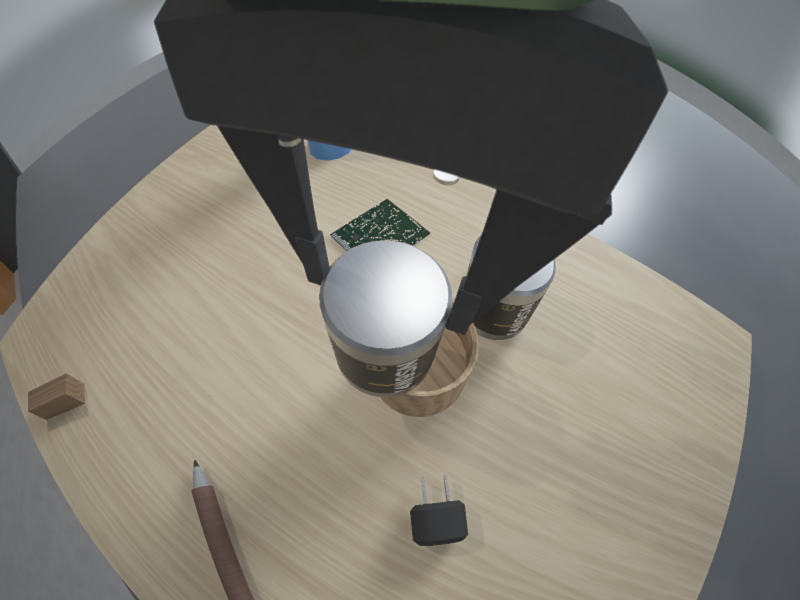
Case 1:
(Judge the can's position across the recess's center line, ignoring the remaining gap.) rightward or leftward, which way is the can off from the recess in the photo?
leftward

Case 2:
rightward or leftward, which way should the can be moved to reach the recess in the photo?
rightward

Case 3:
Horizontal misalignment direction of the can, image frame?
left

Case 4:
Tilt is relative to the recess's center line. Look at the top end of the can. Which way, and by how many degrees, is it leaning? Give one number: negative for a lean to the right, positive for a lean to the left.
-3°

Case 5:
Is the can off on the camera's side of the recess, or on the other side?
the camera's side
